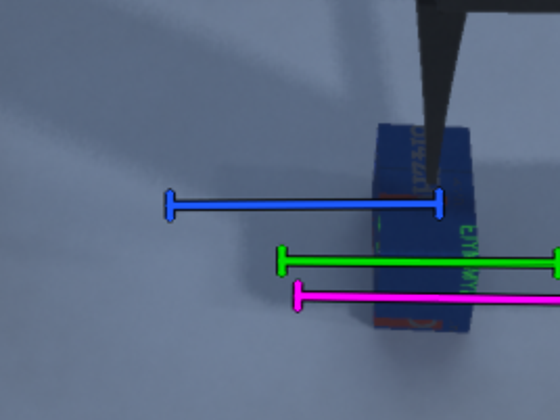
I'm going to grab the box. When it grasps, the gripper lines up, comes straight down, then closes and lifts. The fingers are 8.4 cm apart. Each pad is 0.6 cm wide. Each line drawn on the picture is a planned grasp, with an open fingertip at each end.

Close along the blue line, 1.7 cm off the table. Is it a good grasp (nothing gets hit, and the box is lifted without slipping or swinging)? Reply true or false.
false
